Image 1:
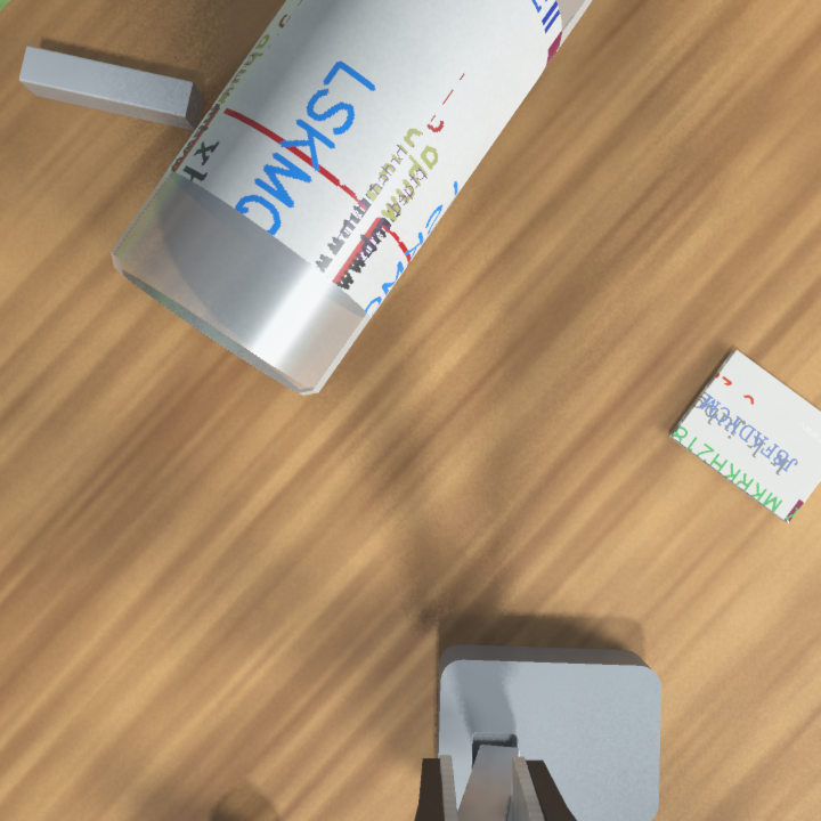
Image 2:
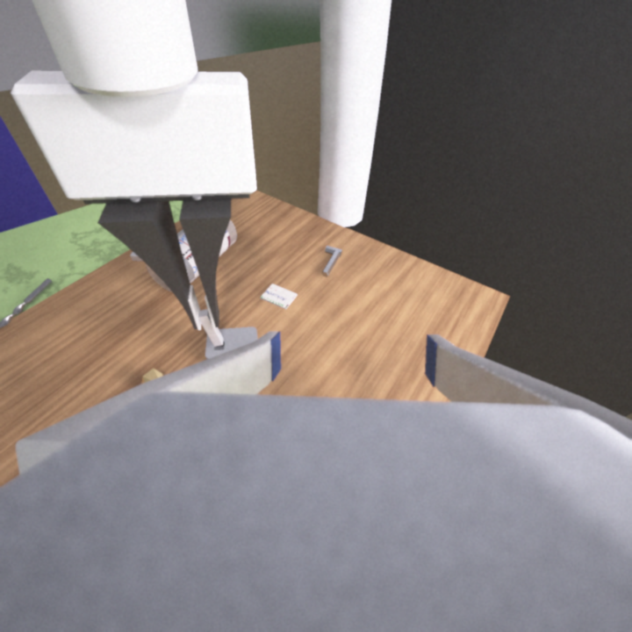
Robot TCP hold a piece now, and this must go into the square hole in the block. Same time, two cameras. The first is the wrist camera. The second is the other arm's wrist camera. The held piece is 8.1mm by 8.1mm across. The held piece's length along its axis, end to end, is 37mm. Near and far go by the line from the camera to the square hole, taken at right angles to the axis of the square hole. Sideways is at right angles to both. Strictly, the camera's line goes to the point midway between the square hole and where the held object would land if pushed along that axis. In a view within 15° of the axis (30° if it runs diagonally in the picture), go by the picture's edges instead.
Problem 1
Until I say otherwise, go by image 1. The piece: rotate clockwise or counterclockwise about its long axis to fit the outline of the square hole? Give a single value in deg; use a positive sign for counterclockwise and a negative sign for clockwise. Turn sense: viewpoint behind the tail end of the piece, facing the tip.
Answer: -1

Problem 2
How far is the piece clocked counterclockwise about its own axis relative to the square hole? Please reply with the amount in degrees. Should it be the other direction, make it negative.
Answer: +1

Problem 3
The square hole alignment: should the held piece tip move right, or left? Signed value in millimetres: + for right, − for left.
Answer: -0.5

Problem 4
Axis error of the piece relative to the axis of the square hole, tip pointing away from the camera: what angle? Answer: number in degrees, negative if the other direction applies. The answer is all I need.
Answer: +8

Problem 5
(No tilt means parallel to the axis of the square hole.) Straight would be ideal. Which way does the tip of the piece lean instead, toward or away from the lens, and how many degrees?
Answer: Away from the lens, 8°
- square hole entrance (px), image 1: [494, 756]
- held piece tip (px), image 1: [499, 767]
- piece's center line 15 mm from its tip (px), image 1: [492, 795]
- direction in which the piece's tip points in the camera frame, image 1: [0.20, 0.12, 0.97]
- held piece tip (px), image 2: [218, 342]
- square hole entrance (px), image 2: [219, 345]
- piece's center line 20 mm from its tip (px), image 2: [210, 327]
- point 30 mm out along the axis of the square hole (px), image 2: [213, 324]
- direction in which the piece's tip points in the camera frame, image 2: [0.16, 0.70, 0.70]
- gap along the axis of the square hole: 5.1 mm
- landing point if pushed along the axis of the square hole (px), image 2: [219, 345]
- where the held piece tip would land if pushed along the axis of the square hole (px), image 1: [496, 756]

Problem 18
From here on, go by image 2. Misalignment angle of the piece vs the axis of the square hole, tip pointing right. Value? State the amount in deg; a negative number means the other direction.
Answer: +9

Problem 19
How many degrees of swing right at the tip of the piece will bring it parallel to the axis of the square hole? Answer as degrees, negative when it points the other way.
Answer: -9
